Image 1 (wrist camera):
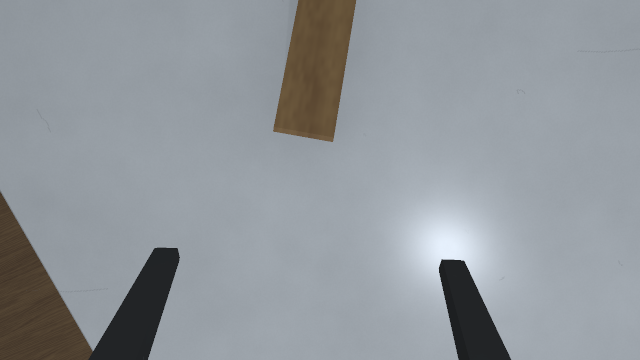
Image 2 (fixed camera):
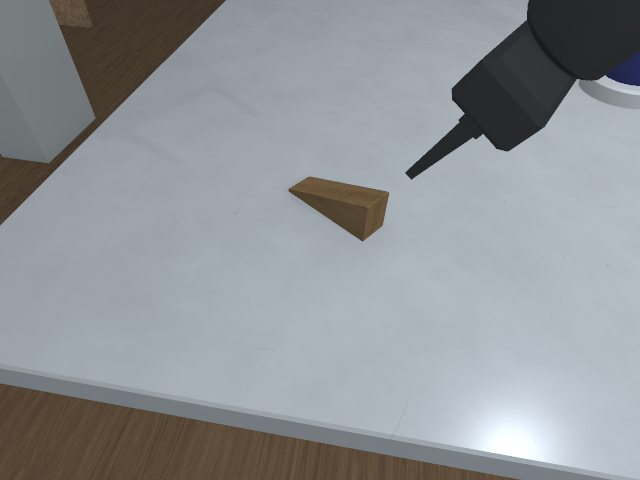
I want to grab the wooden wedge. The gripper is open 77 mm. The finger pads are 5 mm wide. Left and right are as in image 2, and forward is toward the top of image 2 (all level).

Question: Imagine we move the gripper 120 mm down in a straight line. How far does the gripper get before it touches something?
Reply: About 96 mm
